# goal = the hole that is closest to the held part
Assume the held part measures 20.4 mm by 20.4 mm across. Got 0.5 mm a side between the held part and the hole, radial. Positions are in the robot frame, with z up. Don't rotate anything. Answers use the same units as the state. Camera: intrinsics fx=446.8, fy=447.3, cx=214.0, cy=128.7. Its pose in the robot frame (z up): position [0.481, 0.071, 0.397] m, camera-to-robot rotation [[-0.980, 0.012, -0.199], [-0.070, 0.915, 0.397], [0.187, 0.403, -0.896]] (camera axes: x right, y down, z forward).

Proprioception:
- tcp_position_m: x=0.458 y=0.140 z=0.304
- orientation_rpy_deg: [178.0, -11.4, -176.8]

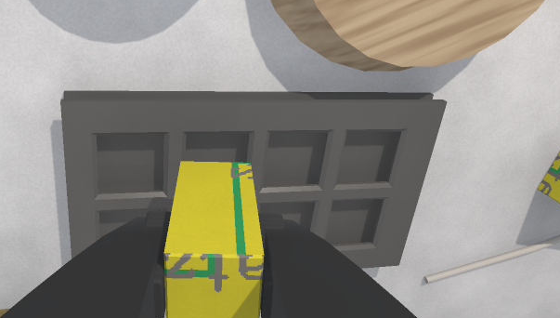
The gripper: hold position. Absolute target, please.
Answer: x=0.458 y=0.140 z=0.304
